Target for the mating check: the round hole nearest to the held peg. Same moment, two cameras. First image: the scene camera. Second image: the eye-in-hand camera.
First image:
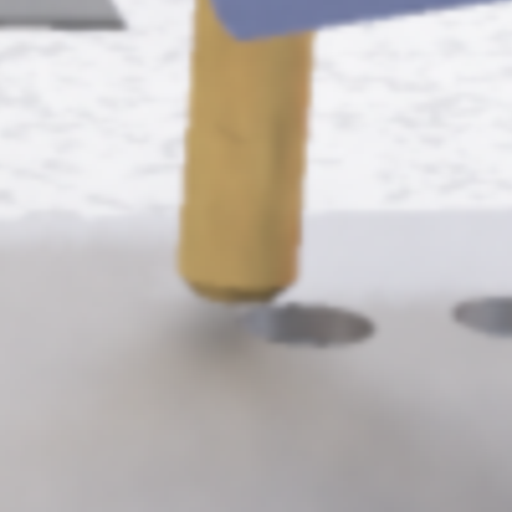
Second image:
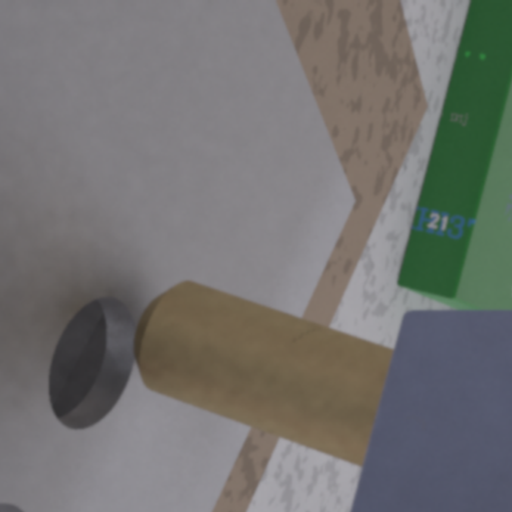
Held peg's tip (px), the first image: (235,296)
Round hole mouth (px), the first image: (307,324)
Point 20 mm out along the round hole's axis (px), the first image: (327,46)
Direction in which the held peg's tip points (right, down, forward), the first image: [-0.07, 0.97, 0.25]
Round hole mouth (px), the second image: (94,363)
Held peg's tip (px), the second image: (155,329)
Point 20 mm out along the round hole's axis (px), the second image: (352,438)
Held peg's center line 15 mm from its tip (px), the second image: (339,394)
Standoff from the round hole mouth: 1.4 mm
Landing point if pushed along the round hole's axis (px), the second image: (138,325)
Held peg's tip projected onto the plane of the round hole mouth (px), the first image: (234,315)
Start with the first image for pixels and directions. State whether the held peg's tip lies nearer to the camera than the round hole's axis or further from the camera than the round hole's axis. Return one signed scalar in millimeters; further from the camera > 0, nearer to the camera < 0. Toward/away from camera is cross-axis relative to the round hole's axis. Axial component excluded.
1.1
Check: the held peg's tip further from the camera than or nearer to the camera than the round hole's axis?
Further
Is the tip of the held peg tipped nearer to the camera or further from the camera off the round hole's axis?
Nearer
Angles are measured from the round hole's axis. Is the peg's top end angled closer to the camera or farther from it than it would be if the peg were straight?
It's angled farther from the camera.
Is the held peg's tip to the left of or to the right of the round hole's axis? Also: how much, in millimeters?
Left, 5.1 mm
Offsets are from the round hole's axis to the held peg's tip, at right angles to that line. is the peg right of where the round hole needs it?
no
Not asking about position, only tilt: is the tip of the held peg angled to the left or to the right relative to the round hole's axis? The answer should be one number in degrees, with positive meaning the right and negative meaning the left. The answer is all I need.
0
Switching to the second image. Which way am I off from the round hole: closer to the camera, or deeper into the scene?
Deeper into the scene.
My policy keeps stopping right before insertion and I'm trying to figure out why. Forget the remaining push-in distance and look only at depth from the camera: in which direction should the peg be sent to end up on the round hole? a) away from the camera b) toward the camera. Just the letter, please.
b
